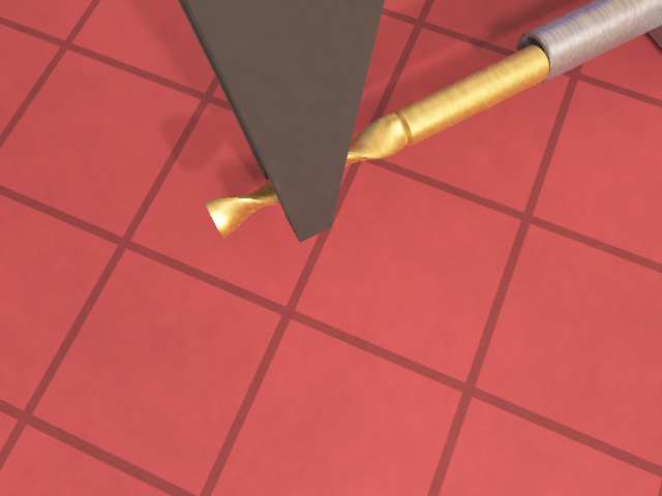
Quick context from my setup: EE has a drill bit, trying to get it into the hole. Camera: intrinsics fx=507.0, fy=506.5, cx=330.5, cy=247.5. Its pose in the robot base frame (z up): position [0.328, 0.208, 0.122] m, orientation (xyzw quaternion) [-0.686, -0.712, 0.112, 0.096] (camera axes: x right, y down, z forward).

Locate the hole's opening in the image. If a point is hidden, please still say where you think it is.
(532, 58)
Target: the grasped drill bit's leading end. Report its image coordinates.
(538, 62)
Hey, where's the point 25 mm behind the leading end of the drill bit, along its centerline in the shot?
(447, 106)
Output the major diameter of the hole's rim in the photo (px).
43
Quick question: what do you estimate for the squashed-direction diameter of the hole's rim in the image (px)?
27
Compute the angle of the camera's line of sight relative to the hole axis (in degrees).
56
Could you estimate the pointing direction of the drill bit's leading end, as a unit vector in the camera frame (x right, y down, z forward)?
[0.89, -0.45, 0.11]
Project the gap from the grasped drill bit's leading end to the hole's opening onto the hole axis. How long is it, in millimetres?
0 mm
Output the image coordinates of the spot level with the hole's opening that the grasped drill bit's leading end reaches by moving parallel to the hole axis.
(539, 61)
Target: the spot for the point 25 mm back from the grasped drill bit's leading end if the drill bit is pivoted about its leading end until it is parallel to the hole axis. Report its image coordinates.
(447, 106)
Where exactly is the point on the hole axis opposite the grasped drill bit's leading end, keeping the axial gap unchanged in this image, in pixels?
(532, 58)
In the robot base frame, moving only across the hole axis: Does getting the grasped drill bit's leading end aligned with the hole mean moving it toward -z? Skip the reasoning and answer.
yes
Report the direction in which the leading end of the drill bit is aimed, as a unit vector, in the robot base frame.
[-0.50, 0.87, 0.01]
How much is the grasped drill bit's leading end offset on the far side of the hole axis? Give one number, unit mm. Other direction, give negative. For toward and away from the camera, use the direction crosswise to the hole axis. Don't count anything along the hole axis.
-2
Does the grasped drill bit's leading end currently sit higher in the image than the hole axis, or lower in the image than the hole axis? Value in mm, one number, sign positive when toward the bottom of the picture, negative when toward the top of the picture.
1
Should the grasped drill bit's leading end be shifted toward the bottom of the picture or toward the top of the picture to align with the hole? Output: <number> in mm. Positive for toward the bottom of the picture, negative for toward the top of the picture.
-1
